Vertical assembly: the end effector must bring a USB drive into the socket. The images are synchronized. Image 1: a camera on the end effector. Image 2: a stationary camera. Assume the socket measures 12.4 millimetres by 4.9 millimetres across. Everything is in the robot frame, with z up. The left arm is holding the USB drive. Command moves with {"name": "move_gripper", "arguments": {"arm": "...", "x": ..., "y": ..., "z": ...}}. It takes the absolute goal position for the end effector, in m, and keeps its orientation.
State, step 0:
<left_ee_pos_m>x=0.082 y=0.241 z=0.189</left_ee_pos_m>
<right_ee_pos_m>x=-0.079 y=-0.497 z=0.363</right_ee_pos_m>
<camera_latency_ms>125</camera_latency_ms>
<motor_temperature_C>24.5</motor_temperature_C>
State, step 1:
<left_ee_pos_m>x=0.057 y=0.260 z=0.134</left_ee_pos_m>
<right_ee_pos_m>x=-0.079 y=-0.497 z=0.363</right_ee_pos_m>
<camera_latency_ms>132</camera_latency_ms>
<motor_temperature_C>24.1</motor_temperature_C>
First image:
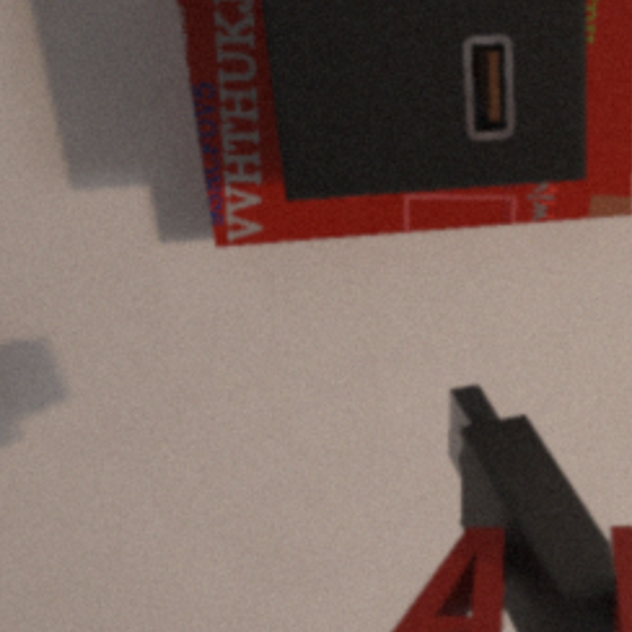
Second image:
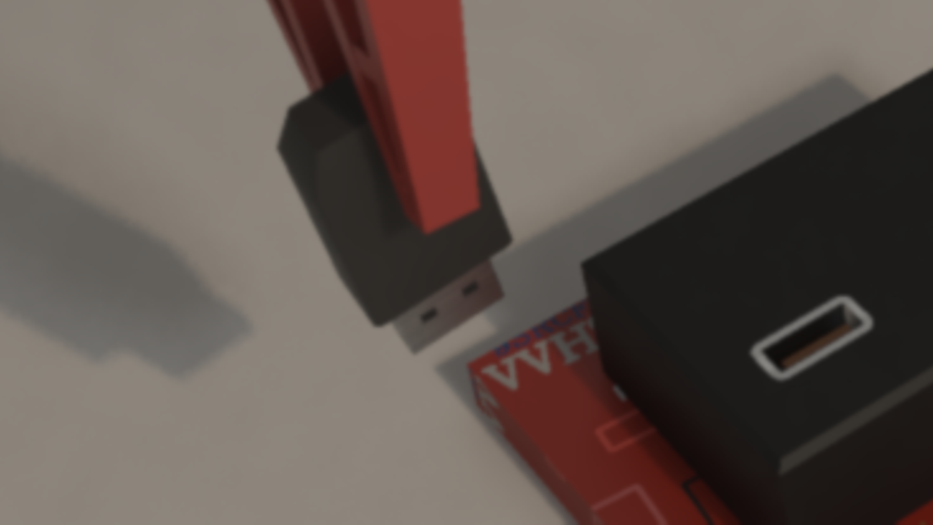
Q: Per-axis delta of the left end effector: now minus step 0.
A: x=-0.025 y=0.019 z=-0.055
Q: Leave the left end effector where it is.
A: {"name": "move_gripper", "arguments": {"arm": "left", "x": 0.057, "y": 0.260, "z": 0.134}}
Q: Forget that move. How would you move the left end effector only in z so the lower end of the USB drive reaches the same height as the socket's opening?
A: {"name": "move_gripper", "arguments": {"arm": "left", "x": 0.057, "y": 0.260, "z": 0.109}}
